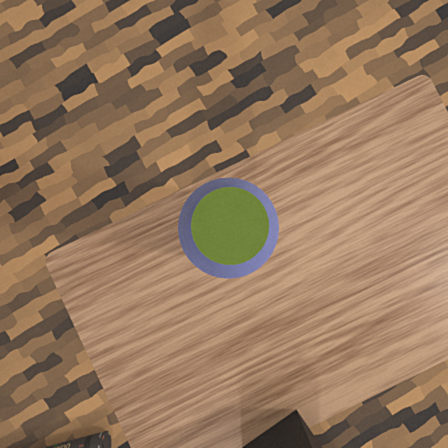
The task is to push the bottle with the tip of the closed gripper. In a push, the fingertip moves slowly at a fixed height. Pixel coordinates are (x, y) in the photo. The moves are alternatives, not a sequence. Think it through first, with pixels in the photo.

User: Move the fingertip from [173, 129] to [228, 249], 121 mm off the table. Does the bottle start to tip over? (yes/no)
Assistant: Center of mass: [227, 228]
The push is 121 mm up, and the edge of the base is 25 mm past the center of mass.
Tipping takes table friction over about 0.2, and most tables have more.
Answer: yes

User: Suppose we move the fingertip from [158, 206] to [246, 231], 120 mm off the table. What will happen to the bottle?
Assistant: Center of mass: [227, 228]
The push is 120 mm up, and the edge of the base is 25 mm past the center of mass.
Tipping takes table friction over about 0.2, and most tables have more.
Answer: It starts to tip over.
